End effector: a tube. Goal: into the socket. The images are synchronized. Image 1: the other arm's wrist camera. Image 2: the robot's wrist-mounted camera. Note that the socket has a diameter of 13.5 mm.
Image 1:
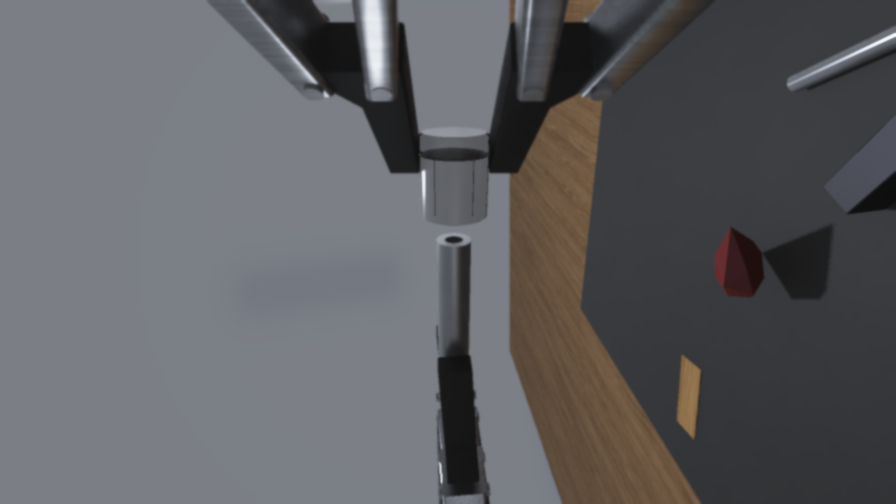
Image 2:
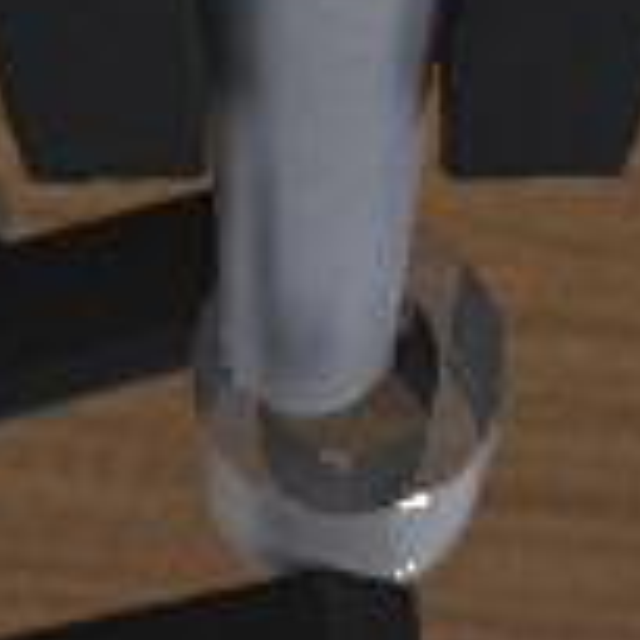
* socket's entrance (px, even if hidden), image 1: (453, 214)
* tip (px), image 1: (453, 239)
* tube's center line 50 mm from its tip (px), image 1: (453, 354)
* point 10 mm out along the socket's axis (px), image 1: (453, 240)
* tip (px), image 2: (307, 329)
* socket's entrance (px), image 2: (348, 362)
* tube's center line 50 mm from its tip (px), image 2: (323, 31)
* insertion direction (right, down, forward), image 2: [0.01, 0.17, 0.99]
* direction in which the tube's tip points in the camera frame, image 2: [0.00, 0.17, 0.98]
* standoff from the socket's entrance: 8.2 mm
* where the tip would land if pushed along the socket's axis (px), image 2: (306, 363)
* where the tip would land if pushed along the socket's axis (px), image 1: (454, 217)

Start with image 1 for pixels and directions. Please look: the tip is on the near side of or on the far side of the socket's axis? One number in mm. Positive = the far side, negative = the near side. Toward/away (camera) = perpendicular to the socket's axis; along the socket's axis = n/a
-3.1

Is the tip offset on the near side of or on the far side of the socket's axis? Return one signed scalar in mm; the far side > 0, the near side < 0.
-3.1

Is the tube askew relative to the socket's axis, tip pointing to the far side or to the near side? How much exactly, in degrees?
0°
